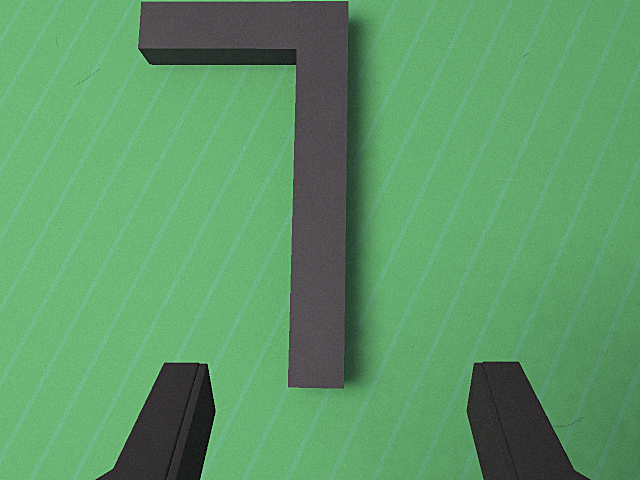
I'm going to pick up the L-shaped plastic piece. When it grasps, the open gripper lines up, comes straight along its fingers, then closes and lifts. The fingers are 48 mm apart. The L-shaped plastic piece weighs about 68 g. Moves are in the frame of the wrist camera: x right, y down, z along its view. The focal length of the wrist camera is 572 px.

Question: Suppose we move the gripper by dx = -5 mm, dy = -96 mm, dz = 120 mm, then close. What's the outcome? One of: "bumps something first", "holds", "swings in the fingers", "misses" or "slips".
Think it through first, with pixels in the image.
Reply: Open fingertips: (255, 68) and (376, 66)
Their height above the table: 27 mm
Way in: clear.
Between the pads: nothing. They close 9 mm short of it.
Answer: misses

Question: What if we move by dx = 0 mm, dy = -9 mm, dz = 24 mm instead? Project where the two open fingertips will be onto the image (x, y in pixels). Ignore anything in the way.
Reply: (232, 319) and (441, 318)

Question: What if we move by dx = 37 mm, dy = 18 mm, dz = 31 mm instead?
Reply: (390, 429) and (591, 429)

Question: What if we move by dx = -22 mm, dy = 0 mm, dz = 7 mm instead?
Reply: (108, 377) and (347, 377)

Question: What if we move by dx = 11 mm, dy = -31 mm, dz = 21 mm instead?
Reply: (279, 225) and (494, 223)

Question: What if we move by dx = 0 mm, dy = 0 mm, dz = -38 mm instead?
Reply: (153, 467) and (552, 468)

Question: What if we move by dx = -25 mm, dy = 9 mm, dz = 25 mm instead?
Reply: (127, 396) and (333, 396)

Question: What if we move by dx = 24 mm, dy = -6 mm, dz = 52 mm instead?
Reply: (334, 319) and (509, 318)
